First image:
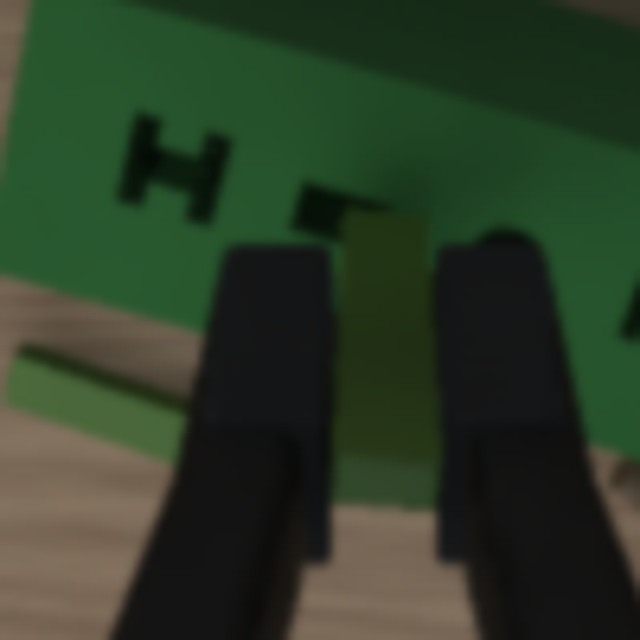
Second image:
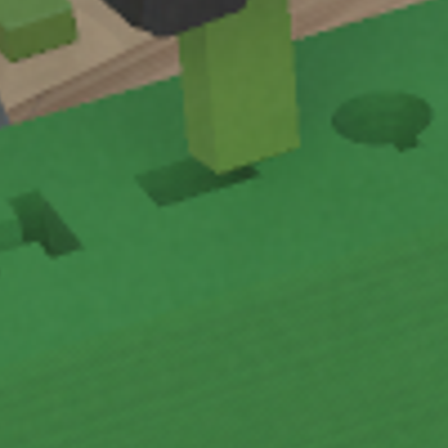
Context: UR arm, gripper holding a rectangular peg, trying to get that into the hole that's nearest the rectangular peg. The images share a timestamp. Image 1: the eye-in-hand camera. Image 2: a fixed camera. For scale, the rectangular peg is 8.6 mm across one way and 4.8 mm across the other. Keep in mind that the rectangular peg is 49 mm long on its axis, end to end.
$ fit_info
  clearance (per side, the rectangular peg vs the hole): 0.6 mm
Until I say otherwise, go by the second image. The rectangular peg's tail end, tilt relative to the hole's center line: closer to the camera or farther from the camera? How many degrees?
farther, 3.3°
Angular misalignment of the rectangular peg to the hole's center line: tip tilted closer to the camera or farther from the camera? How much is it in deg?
closer, 3.3°
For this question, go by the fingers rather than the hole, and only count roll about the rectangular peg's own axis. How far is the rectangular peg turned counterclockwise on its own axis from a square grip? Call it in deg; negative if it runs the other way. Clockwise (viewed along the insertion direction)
-6.0
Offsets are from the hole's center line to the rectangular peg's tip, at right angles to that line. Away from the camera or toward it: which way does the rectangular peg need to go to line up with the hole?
toward
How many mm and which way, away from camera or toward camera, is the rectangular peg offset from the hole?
1.7 mm away from the camera.
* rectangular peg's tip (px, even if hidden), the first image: (383, 231)
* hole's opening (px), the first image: (339, 218)
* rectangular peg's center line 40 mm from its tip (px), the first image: (383, 430)
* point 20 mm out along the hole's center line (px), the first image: (315, 305)
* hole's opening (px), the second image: (196, 176)
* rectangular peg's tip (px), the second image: (244, 154)
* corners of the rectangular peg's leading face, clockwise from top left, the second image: (195, 157), (268, 133), (293, 150), (219, 175)
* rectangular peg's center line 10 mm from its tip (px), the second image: (236, 51)
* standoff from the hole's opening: 0.5 mm
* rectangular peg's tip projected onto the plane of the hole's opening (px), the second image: (245, 159)
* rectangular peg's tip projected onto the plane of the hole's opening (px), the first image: (384, 229)
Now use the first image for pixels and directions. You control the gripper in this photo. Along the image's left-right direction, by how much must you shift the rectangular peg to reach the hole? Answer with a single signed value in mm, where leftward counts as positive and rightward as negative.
+4.8 mm
